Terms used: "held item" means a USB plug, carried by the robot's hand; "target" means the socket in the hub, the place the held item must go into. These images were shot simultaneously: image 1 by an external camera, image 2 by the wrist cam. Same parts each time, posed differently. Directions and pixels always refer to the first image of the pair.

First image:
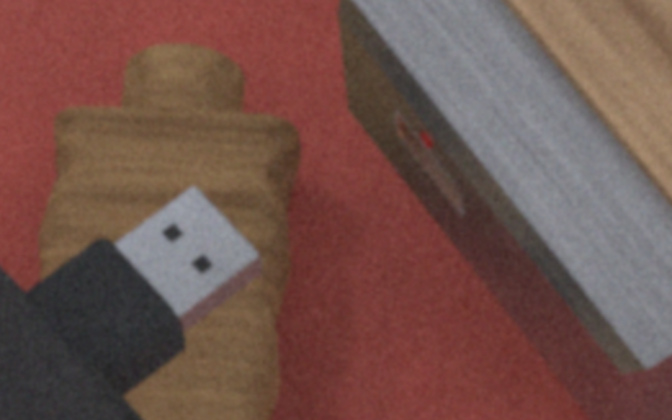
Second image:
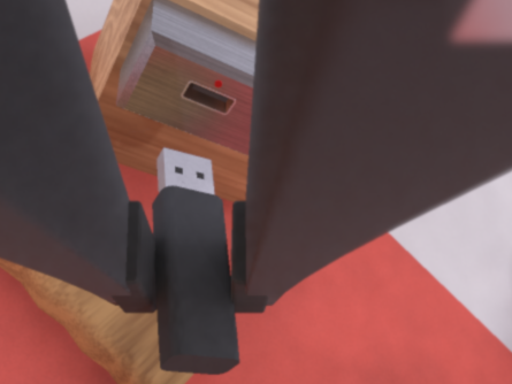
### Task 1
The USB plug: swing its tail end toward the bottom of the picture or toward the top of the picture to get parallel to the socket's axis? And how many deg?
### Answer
up, 5.5°

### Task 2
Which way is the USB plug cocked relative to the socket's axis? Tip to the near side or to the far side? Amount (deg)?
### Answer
far side, 2.6°

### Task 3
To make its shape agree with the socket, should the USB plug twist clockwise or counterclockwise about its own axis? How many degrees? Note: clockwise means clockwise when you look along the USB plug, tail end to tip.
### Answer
clockwise, 0.7°

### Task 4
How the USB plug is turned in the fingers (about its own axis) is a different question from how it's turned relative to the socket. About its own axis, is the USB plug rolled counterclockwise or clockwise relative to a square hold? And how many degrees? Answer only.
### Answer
clockwise, 27.2°
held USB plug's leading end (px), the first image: (229, 228)
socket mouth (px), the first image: (428, 162)
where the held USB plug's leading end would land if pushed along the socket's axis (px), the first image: (399, 125)

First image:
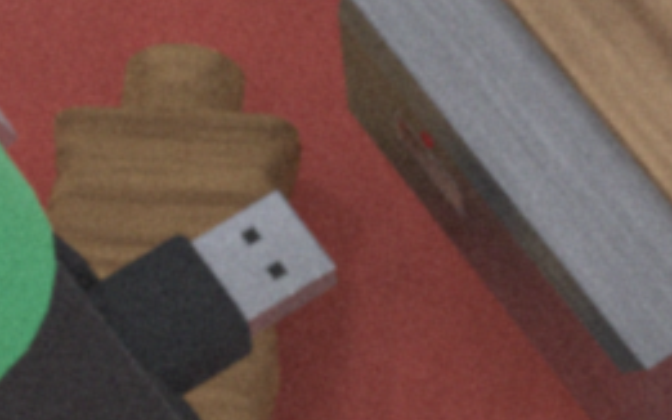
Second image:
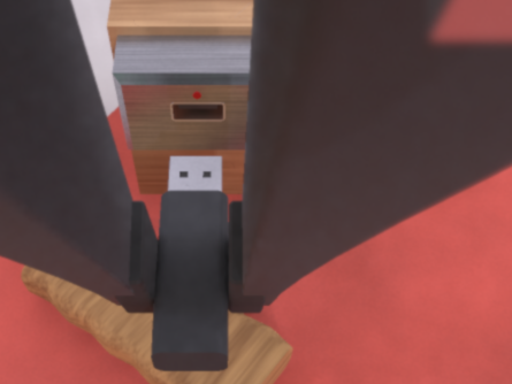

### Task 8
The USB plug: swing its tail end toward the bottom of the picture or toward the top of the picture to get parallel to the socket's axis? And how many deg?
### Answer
0.0°

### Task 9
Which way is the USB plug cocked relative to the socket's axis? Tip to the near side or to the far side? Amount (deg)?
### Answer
0.0°

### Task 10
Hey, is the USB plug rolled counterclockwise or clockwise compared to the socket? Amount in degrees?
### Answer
0.0°

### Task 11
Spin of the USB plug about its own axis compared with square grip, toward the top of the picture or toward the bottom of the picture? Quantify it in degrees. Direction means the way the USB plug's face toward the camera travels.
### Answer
0.0°
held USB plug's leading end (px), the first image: (307, 236)
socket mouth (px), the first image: (428, 162)
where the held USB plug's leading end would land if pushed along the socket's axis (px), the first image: (428, 162)

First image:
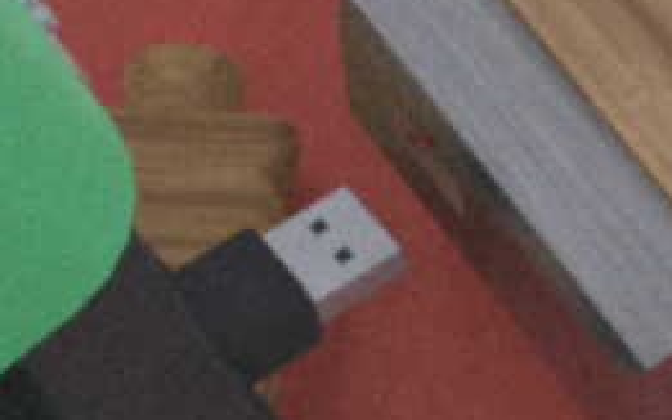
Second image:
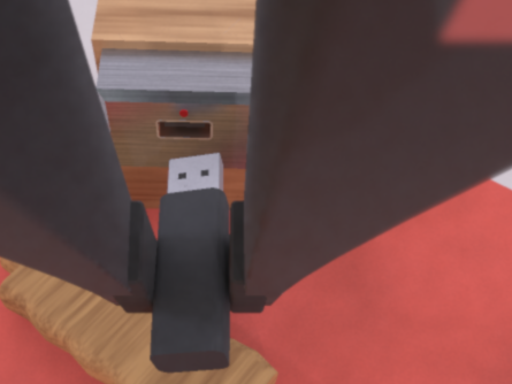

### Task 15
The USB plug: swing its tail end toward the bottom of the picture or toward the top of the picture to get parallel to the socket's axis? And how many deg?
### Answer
0.0°

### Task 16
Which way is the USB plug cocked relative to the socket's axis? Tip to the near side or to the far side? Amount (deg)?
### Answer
0.0°

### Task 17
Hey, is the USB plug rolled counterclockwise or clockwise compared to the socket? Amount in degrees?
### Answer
counterclockwise, 12.7°

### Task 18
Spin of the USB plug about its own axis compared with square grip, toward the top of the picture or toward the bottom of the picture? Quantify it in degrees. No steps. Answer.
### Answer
up, 10.9°
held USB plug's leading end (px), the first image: (376, 227)
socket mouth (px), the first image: (428, 162)
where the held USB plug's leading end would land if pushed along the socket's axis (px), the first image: (444, 186)

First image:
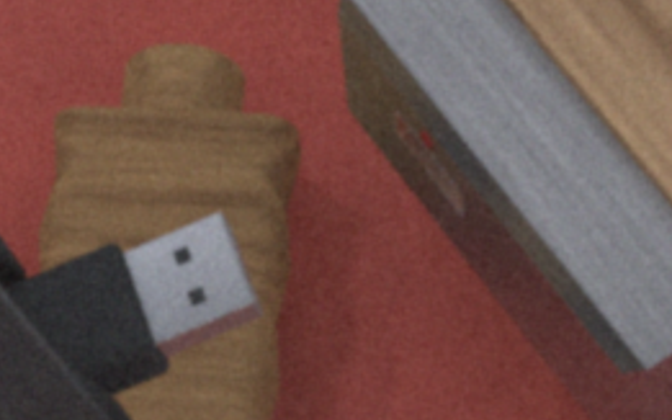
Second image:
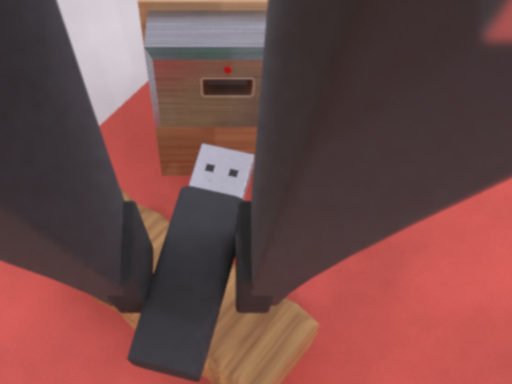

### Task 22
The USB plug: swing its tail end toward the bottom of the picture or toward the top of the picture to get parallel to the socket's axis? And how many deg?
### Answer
down, 8.3°

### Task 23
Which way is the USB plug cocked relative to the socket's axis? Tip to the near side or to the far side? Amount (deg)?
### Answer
near side, 16.9°

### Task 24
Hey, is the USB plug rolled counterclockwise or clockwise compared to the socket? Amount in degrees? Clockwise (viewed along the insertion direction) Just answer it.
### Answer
counterclockwise, 0.1°

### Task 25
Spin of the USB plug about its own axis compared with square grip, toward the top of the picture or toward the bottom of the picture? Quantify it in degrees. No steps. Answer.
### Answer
up, 1.5°
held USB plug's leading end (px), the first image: (242, 263)
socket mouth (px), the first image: (428, 162)
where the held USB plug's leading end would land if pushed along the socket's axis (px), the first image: (428, 149)
